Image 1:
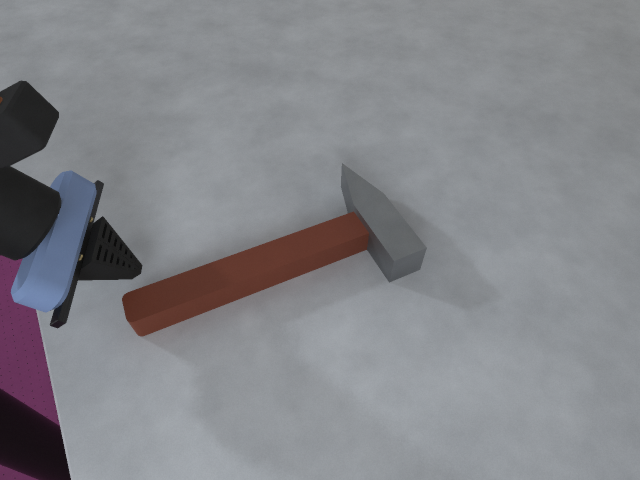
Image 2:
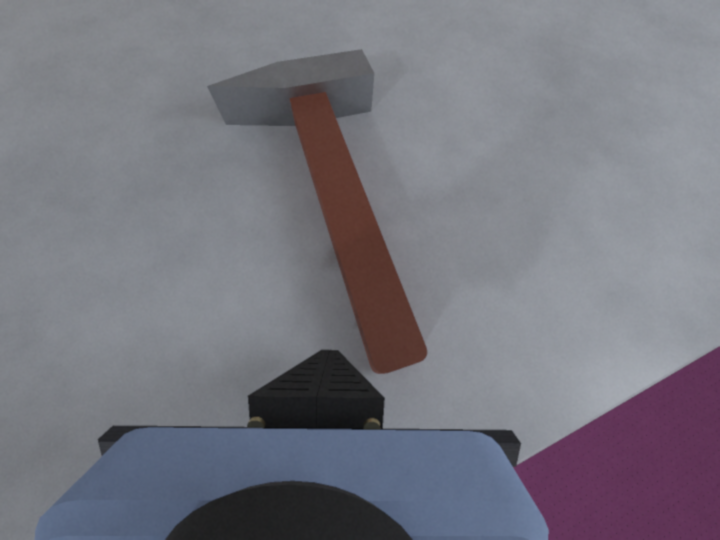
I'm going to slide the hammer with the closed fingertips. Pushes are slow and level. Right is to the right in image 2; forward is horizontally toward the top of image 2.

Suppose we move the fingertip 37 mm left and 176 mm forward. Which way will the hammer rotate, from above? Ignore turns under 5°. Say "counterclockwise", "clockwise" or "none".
none

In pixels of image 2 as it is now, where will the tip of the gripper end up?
(289, 109)
